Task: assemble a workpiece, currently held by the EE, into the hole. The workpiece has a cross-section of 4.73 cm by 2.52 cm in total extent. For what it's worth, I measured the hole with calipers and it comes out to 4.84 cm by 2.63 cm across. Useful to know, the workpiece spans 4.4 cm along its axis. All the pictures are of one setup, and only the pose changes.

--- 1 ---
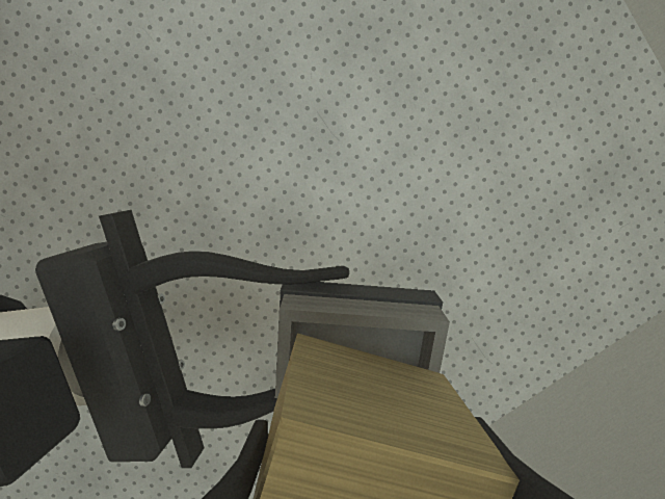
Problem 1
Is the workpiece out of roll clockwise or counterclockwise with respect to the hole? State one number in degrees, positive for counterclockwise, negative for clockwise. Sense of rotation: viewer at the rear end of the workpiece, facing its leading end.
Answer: -12
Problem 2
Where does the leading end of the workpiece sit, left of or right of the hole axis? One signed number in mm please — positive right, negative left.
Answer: -1.5
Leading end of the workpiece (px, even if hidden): (359,390)
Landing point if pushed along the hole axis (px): (356,367)
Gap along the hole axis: 11.9 mm

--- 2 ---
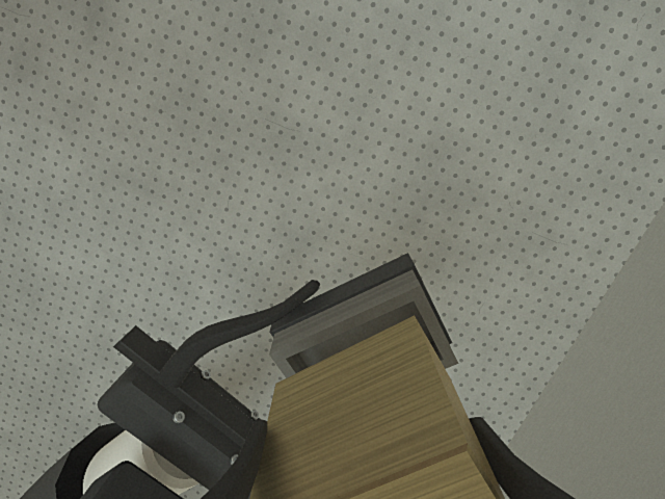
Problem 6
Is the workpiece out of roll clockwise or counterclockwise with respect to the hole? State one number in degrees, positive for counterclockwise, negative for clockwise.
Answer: 2
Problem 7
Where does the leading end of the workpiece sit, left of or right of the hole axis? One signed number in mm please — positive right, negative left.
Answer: -1.4
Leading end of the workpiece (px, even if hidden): (362,378)
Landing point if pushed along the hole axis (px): (359,351)
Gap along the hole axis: 13.3 mm

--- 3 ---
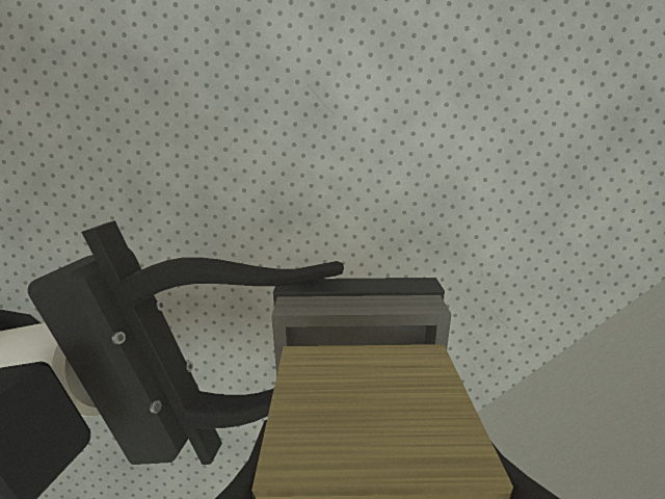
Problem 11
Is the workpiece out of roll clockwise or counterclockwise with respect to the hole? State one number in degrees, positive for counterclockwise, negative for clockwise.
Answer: 0
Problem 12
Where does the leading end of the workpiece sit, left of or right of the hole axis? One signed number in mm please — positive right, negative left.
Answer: 0.0
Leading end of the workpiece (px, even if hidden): (362,378)
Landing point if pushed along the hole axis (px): (360,360)
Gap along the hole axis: 8.6 mm
